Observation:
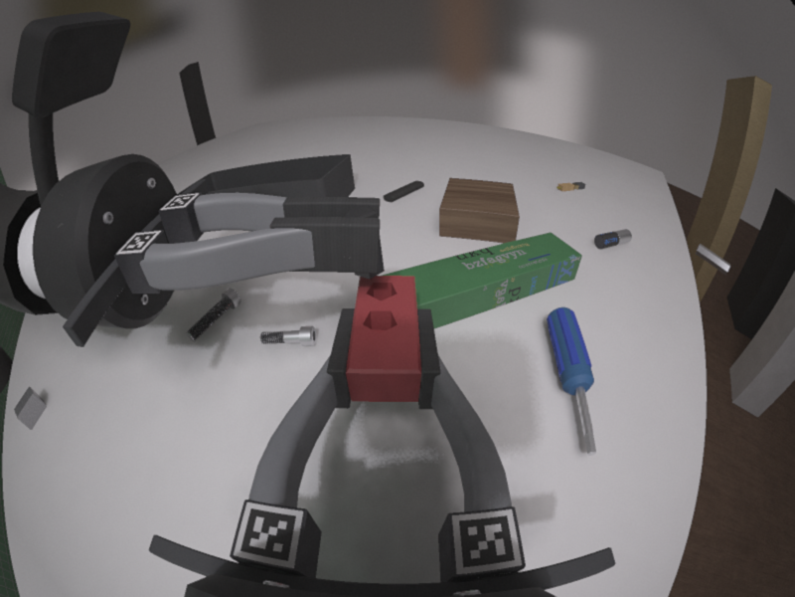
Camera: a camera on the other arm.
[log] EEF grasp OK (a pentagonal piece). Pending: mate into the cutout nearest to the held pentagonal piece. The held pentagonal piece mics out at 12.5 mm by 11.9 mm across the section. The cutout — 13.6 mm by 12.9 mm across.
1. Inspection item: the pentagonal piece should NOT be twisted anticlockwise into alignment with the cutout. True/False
True
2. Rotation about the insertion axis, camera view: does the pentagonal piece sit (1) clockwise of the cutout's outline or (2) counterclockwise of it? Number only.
2
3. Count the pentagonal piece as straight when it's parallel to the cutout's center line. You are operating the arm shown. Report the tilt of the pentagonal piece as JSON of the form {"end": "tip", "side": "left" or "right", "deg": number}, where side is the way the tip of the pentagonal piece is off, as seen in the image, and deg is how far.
{"end": "tip", "side": "right", "deg": 5}
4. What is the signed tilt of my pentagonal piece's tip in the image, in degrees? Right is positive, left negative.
5°
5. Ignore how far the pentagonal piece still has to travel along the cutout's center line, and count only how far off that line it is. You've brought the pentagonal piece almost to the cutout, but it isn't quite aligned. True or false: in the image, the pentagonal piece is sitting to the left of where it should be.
True
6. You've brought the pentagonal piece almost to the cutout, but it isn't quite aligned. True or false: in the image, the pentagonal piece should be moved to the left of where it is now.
False
